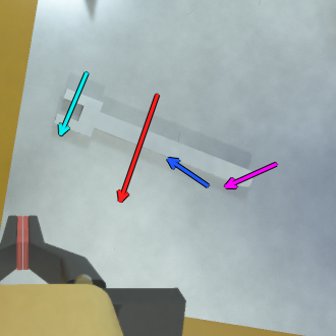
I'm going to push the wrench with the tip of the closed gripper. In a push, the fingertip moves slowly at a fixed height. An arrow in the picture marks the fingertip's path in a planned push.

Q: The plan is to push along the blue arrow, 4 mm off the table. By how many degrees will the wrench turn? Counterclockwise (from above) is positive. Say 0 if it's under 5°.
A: 0
